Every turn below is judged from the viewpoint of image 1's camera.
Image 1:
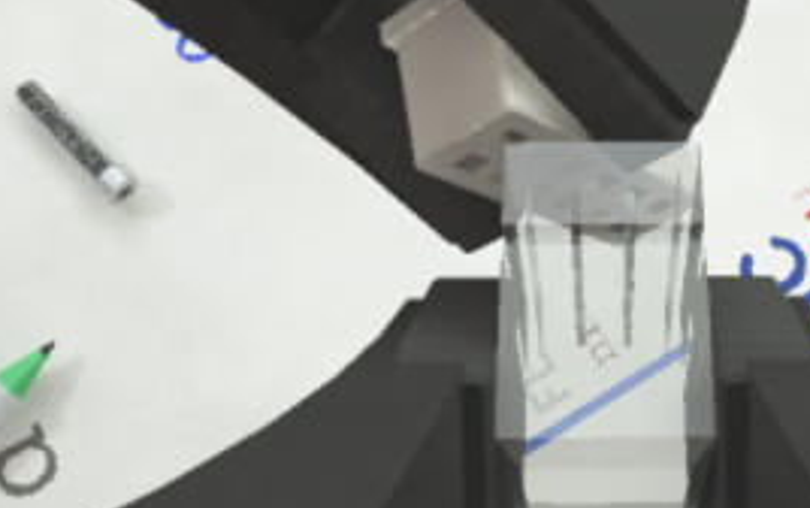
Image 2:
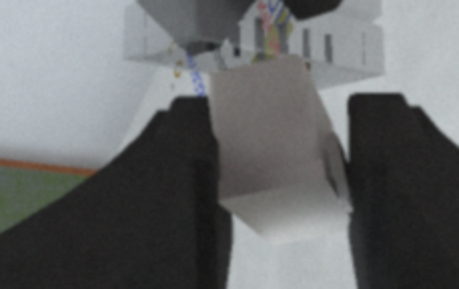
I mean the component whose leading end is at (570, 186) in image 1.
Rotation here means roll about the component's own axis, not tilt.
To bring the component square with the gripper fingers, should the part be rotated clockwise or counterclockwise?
Counterclockwise
